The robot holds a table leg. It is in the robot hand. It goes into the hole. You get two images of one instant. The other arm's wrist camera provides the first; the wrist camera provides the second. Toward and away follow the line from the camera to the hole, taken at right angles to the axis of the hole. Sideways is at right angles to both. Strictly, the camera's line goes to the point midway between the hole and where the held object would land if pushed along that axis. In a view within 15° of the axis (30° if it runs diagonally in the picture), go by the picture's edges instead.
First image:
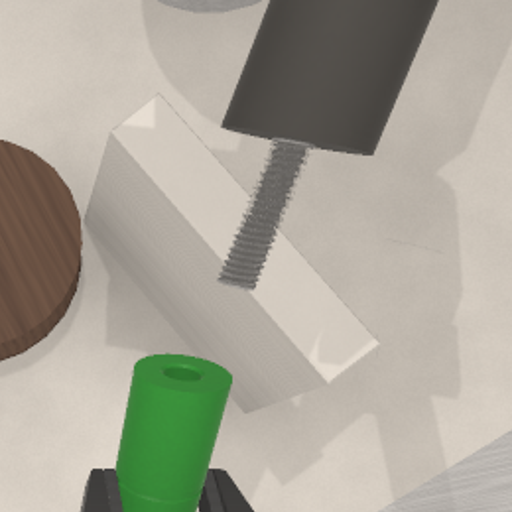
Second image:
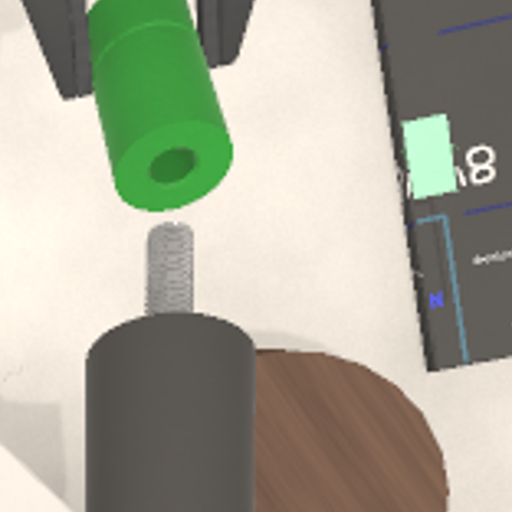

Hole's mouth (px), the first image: [182, 372]
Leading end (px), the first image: [235, 285]
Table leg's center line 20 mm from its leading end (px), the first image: [293, 143]
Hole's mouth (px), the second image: [173, 168]
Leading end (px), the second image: [169, 235]
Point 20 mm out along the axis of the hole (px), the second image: [200, 270]
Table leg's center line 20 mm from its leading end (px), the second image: [168, 359]
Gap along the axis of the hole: 16.2 mm
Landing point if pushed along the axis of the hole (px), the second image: [148, 152]
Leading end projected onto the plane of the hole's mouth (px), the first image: [210, 381]

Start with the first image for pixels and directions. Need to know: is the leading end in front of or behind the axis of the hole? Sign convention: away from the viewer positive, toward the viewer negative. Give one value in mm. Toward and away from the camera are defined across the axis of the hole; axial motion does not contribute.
-2.0

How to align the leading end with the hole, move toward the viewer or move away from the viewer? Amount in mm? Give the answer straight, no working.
2.0 mm away

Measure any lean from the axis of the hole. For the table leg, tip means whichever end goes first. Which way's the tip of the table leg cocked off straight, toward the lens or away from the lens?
Toward

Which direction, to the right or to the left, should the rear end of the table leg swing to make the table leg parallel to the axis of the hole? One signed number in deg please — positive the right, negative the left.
-8

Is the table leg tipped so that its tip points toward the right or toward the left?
Its tip points toward the left.

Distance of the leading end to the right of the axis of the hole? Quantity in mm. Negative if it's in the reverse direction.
4.7

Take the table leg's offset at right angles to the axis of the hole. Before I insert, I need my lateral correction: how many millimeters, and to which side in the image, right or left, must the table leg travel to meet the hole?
4.7 mm, left
